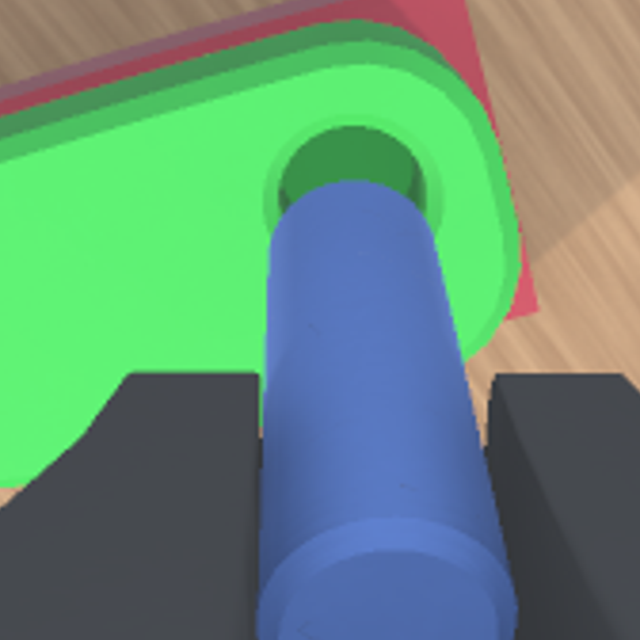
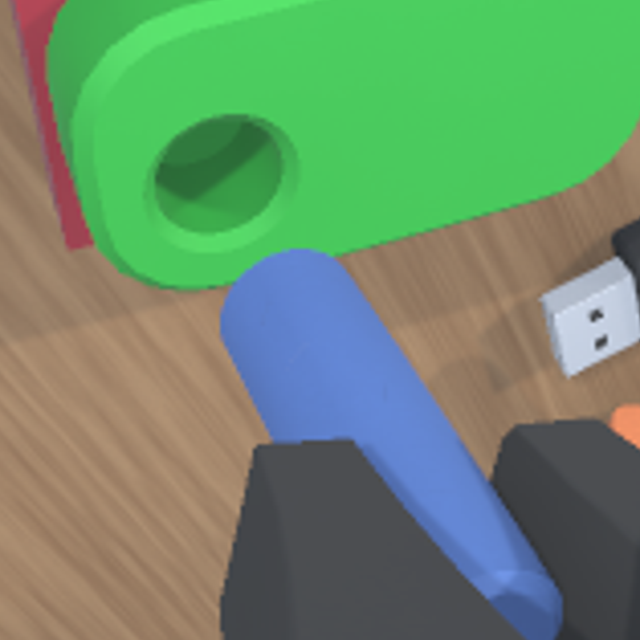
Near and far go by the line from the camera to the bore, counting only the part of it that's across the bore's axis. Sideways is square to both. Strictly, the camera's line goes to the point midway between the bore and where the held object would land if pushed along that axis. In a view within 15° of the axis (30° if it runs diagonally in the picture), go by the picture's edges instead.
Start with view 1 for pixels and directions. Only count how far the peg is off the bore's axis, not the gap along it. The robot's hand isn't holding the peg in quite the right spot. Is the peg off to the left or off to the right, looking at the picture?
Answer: It's off to the left.

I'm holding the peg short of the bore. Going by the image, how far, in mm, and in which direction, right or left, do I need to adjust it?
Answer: 1.0 mm, right

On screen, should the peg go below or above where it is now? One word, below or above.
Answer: below

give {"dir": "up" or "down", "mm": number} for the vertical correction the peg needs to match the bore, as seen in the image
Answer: {"dir": "down", "mm": 0.9}

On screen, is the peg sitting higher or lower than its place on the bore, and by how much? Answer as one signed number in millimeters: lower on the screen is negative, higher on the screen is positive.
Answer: +0.9 mm

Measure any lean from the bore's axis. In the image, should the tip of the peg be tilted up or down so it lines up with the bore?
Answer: down
